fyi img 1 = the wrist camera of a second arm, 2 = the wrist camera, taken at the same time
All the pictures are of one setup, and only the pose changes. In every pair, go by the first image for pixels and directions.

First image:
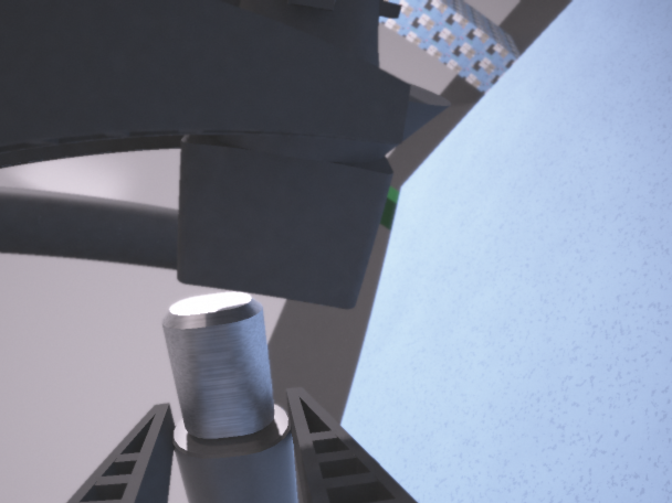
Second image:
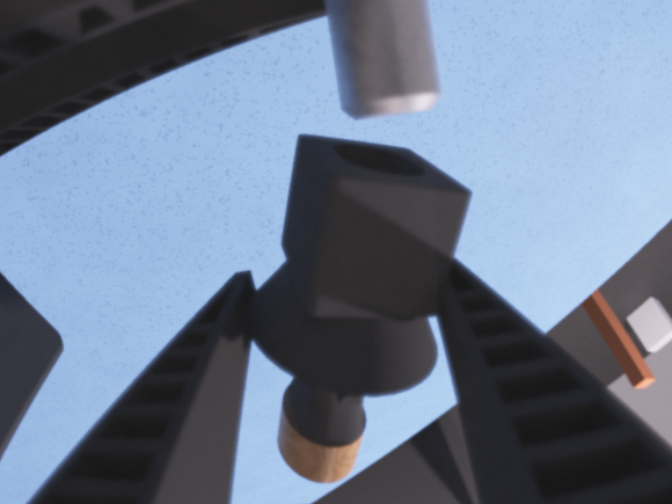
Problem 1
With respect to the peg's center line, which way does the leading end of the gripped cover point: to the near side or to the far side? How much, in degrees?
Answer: 18° to the far side

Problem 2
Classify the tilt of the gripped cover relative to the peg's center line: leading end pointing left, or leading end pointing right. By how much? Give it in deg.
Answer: 12° left

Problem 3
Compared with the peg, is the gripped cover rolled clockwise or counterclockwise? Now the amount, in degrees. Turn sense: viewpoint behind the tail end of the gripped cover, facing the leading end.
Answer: 8° clockwise

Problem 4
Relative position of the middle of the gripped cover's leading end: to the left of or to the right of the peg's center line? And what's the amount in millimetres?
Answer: 12.6 mm right

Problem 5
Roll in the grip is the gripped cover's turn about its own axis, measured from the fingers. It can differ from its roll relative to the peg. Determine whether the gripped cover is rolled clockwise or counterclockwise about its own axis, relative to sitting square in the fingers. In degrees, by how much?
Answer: 15° clockwise
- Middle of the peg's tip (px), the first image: (210,303)

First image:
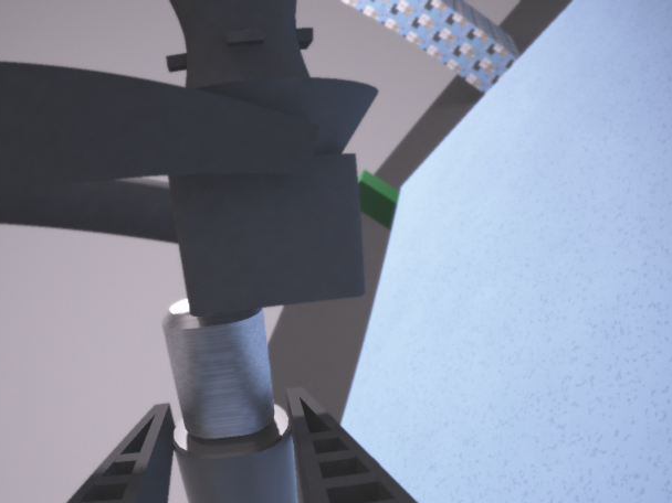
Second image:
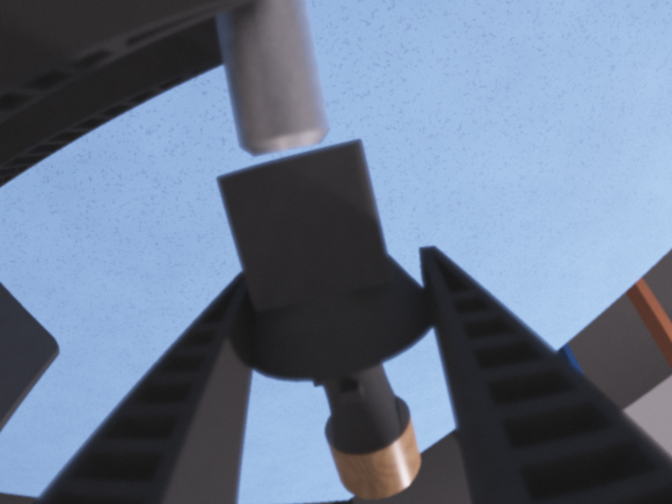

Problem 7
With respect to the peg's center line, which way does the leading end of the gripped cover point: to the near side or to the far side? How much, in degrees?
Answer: 3° to the near side

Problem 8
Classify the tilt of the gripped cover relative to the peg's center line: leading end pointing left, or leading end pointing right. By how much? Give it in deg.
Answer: 0°

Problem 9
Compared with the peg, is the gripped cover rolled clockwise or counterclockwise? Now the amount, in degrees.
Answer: 2° counterclockwise

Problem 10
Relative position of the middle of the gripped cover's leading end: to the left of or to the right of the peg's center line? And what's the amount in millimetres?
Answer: 12.2 mm right

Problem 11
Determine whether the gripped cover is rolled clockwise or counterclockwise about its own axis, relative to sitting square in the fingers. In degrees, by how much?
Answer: 0°
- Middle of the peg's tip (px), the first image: (210,303)

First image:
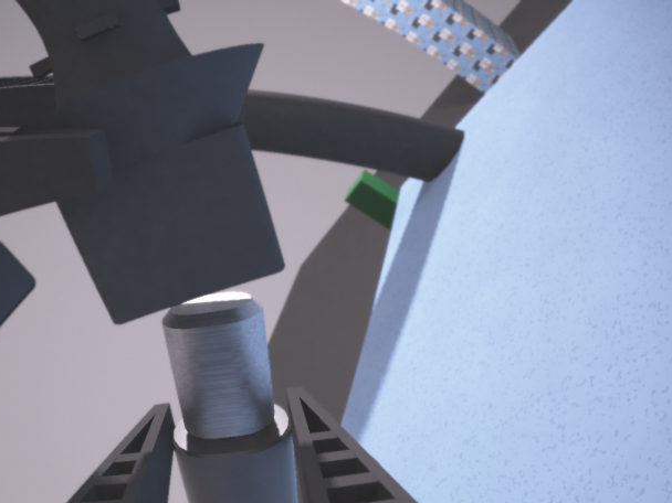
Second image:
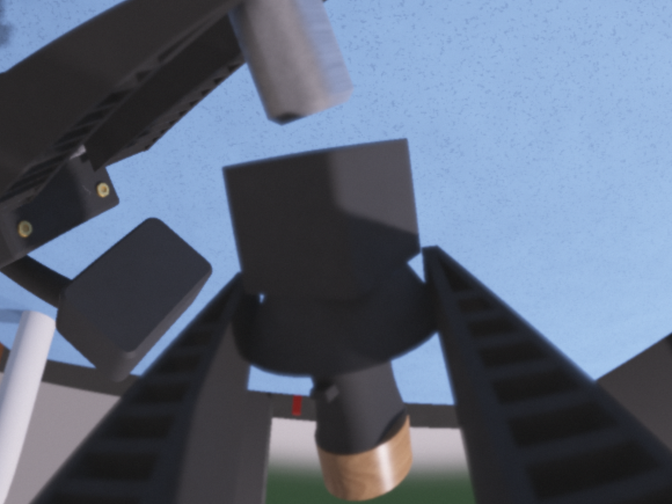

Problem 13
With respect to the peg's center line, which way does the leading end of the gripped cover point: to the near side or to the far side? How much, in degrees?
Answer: 7° to the far side

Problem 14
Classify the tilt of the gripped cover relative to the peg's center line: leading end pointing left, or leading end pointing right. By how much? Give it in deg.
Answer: 10° right

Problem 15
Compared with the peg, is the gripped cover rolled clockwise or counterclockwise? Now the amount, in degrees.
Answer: 3° counterclockwise

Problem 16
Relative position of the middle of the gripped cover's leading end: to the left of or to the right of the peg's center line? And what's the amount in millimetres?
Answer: 1.5 mm left

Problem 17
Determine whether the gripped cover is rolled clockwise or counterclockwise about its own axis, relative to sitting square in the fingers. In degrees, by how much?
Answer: 29° counterclockwise
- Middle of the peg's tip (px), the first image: (210,303)
